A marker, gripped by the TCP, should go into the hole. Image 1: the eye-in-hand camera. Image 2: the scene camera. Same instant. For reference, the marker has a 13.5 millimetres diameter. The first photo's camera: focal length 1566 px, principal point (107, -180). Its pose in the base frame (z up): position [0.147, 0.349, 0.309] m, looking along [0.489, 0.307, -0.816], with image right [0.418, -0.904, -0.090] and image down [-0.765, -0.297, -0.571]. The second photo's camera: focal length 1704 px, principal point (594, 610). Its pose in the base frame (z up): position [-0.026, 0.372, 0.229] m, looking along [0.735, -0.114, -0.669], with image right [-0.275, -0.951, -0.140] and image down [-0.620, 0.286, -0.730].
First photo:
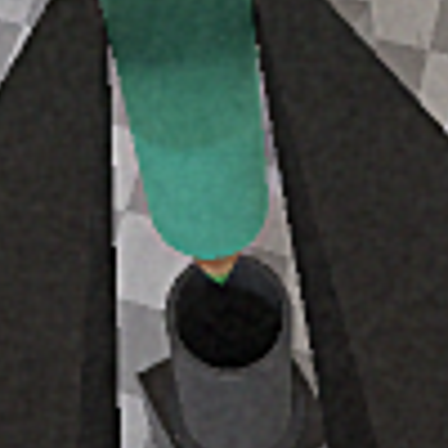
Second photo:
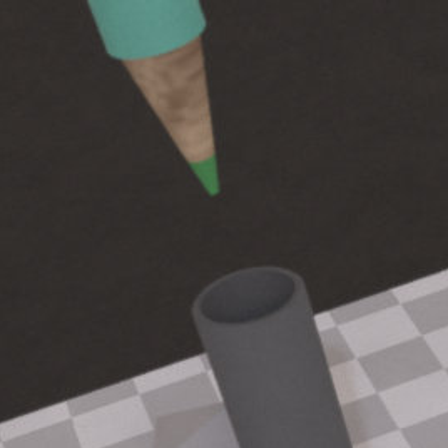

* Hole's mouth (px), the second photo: (247, 296)
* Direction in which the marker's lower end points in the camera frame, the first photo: [0.12, 0.60, 0.79]
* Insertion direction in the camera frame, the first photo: [0.09, 0.57, 0.82]
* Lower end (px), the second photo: (214, 192)
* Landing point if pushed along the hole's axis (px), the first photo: (224, 323)
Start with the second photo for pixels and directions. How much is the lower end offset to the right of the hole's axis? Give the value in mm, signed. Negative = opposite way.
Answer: 0.0
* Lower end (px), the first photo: (220, 278)
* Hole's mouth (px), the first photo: (228, 313)
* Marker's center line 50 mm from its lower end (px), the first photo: (191, 90)
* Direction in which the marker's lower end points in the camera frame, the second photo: [0.18, 0.73, 0.65]
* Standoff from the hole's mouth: 18.2 mm
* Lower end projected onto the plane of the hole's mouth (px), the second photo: (249, 300)
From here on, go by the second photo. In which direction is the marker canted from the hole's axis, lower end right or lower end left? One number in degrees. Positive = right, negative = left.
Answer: +2
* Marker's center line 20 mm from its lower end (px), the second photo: (165, 59)
